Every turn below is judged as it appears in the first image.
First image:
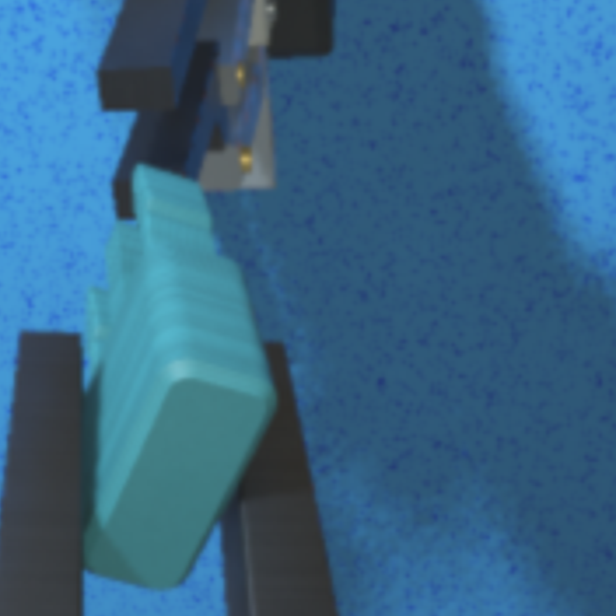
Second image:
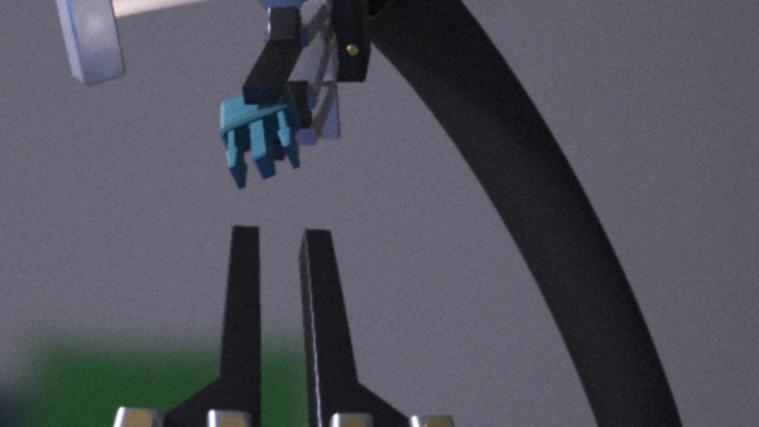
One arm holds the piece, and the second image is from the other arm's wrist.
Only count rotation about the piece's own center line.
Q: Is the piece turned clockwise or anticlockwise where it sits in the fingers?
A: Clockwise
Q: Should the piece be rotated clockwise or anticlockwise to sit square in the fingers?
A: Anticlockwise
